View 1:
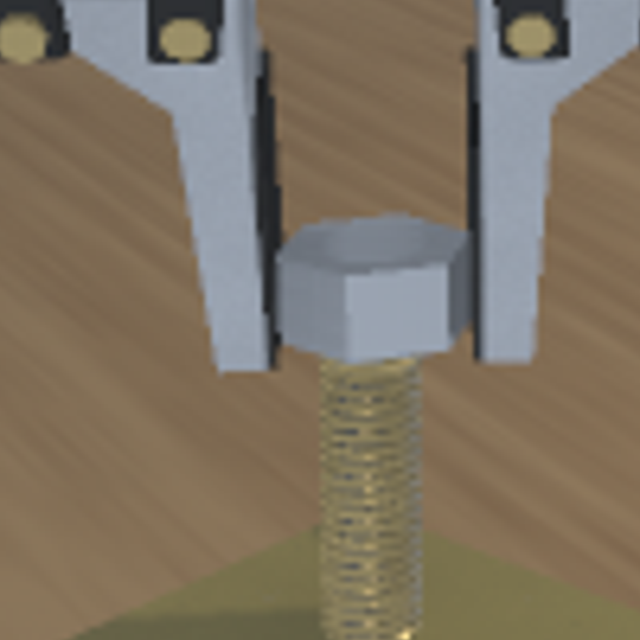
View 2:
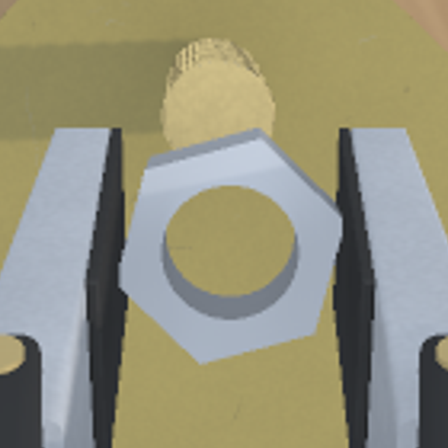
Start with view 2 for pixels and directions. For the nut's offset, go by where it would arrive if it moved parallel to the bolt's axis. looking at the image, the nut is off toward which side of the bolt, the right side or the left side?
the right side
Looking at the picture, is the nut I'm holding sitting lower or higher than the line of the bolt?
lower
